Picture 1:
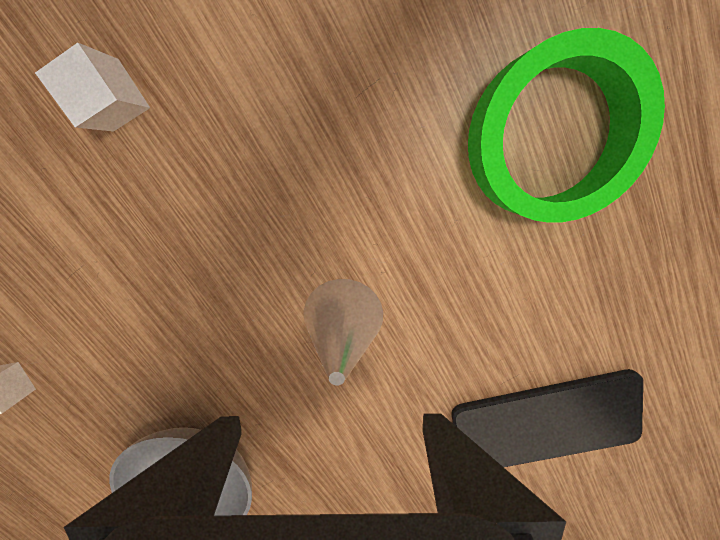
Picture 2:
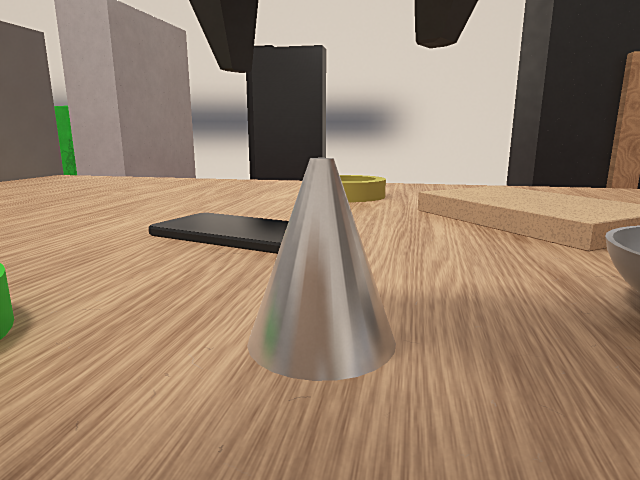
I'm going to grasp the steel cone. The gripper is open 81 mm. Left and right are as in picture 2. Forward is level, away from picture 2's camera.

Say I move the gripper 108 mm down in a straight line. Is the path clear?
No.
